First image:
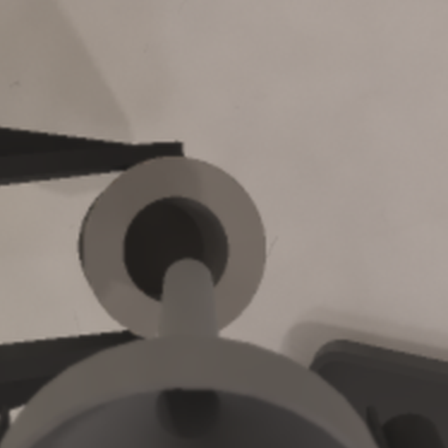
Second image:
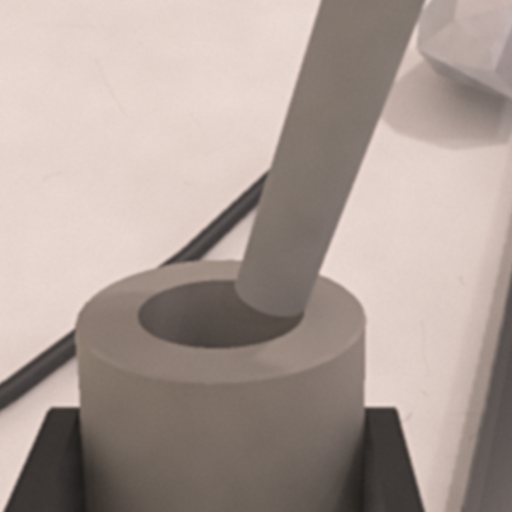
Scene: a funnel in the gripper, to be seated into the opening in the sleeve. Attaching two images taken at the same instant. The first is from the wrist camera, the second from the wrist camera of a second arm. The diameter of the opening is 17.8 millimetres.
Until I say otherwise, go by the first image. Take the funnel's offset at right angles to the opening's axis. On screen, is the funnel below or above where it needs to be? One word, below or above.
below

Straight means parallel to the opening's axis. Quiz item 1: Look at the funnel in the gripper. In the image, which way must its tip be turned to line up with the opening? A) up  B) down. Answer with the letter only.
B

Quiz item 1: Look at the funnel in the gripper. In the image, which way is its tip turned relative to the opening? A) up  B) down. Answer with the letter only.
A

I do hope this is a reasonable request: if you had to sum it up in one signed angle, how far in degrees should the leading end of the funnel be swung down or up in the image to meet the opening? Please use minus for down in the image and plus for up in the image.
-18°

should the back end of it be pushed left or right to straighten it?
right

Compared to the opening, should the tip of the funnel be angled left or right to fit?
Left.

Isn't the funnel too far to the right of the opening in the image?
Yes

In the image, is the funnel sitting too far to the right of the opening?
Yes
